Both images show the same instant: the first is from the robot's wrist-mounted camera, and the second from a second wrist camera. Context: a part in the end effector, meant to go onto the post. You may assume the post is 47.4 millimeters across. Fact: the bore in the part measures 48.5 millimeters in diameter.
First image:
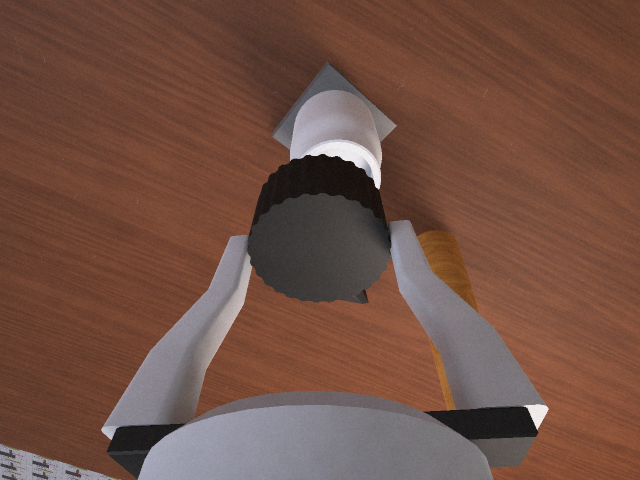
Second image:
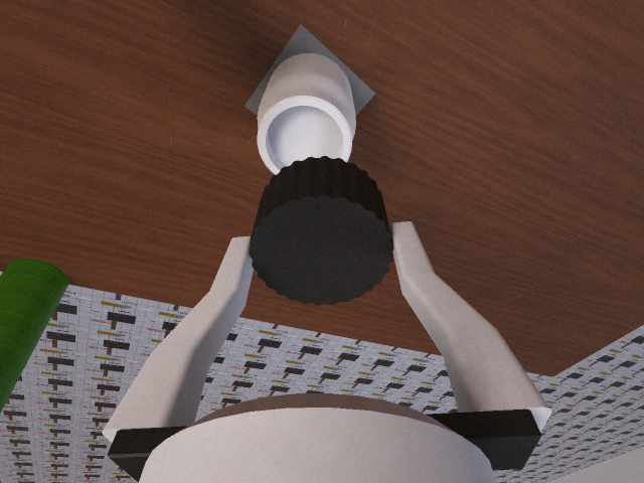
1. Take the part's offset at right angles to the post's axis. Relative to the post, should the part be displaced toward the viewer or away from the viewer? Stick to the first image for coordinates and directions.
Away from the viewer
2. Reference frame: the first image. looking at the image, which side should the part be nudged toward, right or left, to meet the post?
right
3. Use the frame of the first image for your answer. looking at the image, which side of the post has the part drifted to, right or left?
left
